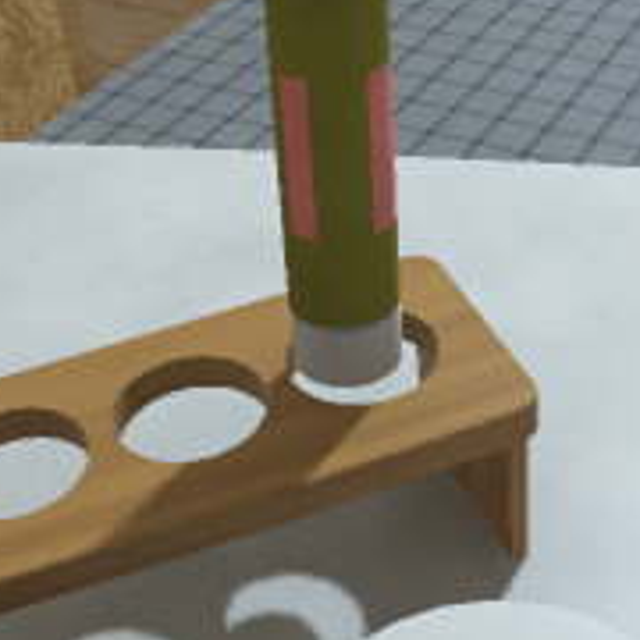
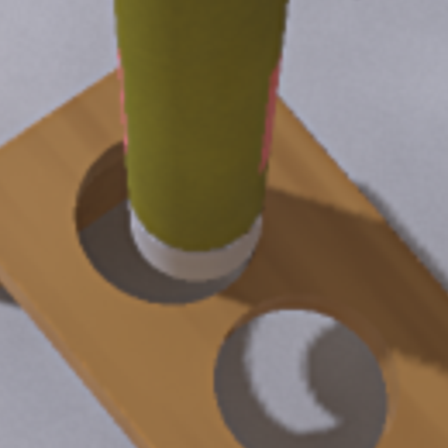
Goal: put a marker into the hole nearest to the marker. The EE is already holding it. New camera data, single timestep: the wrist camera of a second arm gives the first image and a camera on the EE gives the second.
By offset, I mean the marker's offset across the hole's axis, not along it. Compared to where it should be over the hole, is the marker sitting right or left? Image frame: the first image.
left

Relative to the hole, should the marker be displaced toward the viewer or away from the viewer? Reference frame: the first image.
Away from the viewer

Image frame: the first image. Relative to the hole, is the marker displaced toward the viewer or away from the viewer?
Toward the viewer

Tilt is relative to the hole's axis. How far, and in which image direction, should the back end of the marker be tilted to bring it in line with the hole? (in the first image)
3° to the left

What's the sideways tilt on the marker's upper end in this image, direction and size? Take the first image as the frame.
Right, 3°

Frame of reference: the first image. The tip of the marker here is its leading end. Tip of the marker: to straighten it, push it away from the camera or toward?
Away

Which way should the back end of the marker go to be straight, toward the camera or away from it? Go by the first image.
Toward the camera, by 6°.

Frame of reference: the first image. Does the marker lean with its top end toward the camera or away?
away
